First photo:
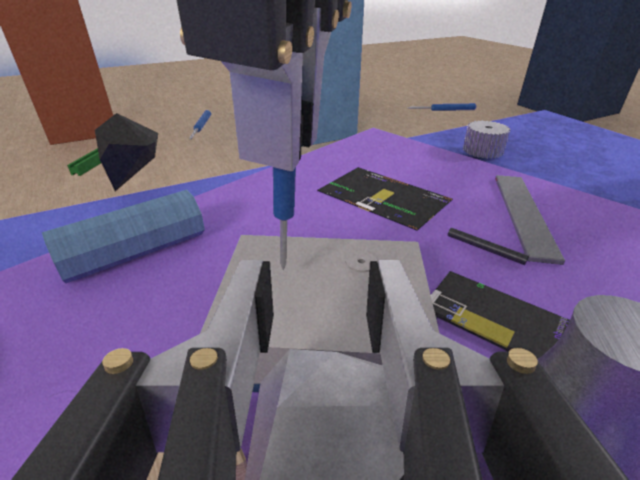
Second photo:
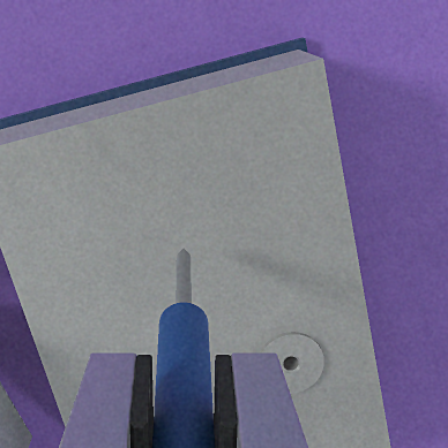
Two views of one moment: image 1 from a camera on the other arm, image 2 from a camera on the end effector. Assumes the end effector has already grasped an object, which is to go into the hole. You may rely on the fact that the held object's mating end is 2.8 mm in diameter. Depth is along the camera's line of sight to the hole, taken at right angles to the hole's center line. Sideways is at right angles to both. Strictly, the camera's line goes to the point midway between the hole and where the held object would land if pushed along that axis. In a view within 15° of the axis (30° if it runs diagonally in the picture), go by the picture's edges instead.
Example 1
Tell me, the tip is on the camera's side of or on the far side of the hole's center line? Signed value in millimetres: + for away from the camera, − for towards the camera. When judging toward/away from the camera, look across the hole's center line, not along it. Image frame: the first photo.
-15
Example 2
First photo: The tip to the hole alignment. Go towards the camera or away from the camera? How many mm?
away, 15 mm
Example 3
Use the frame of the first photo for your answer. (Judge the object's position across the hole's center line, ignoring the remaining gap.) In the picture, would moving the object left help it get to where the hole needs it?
No
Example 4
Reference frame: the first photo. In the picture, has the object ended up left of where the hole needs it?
Yes
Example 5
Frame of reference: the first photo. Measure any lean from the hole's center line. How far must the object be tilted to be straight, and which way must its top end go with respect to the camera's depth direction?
5.9 degrees, top end away from the camera
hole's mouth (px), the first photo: [361, 260]
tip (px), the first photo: [283, 270]
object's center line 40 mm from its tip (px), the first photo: [284, 193]
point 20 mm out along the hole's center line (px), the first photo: [364, 224]
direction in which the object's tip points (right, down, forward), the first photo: [-0.07, 0.75, 0.66]
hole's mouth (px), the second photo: [291, 364]
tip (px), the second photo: [183, 249]
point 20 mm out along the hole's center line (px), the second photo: [311, 408]
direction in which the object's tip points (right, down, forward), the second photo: [0.00, -0.47, 0.88]
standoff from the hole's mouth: 6 mm
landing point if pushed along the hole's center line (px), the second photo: [181, 240]
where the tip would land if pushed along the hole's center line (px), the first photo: [284, 280]
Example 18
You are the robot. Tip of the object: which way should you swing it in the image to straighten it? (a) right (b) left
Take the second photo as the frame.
b
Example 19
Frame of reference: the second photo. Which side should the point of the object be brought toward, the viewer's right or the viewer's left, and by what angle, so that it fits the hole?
The viewer's left, 6.1°
